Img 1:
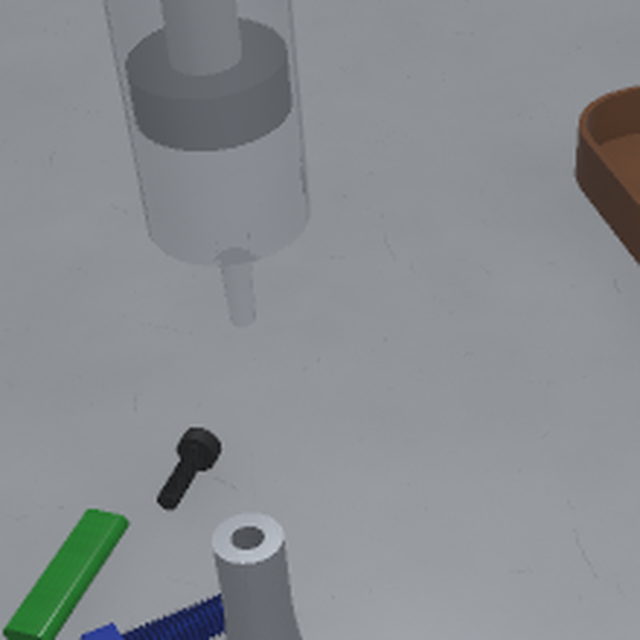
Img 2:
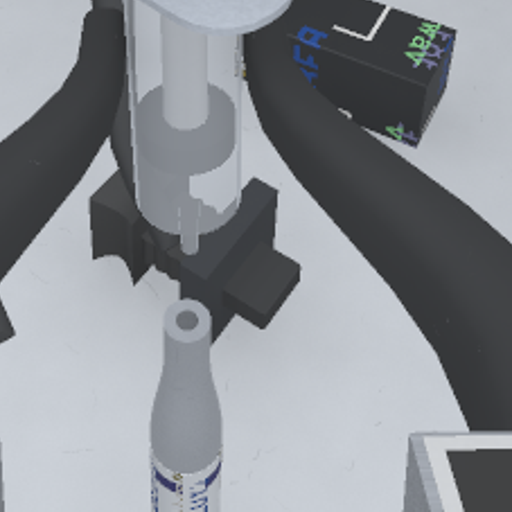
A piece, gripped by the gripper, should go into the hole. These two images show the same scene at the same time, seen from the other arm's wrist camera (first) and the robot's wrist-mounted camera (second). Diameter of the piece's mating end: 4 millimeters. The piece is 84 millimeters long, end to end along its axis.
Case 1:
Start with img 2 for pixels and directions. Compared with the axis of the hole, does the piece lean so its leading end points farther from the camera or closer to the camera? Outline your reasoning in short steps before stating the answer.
If it were straight, the piece would be seen about 37° from end-on
It's seen about 39° from end-on
Its tail end leans 39 - 37 = 2° farther from the camera, so its leading end points closer to the camera
Final answer: Closer
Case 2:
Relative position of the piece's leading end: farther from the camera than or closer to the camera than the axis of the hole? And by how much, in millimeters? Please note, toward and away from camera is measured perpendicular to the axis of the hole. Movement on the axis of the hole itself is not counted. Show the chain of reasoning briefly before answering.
Img 2: leading end at (189, 247), hole at (187, 320)
Img 1: leading end at (243, 319), hole at (247, 537)
Let g be the gap along the axis, d the offset away from img 2's camera, and s the offset to the right in img 2
s ≈ 0.4 mm
In img 2 it looks 12.9 mm out along the axis: 0.55 g + 0.83 d = 12.9
In img 1 it looks 27.5 mm out along the axis: 0.73 g - 0.54 d + 0.43 s = 27.5
Solving: g = 32.8 mm, d = -6.2 mm
Final answer: 6.2 mm closer
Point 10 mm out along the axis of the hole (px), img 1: (239, 485)
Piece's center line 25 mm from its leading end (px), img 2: (187, 154)
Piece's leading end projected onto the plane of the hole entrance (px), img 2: (188, 348)
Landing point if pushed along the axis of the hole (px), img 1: (269, 509)
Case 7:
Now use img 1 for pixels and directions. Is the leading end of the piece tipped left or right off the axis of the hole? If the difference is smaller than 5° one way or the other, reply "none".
none
